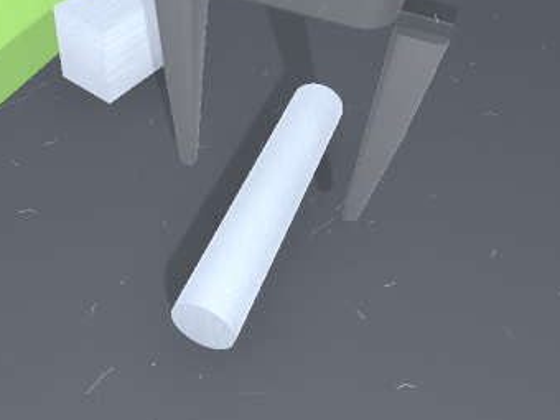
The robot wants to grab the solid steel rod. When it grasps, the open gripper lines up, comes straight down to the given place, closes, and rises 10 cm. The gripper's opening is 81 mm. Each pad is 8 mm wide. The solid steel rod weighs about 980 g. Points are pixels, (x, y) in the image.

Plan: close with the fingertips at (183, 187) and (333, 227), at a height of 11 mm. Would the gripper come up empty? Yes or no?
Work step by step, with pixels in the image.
Way in: clear.
The fingers overlap it by 20 mm from their tips.
Width at the pads: 31 mm
Once gripped, the pads press on it about 5° from head-on.
Weight: about 980 g
Center of mass: (269, 198), 4 mm horizontally from the middle of where it's gripped
The pads can hold that.
Answer: No
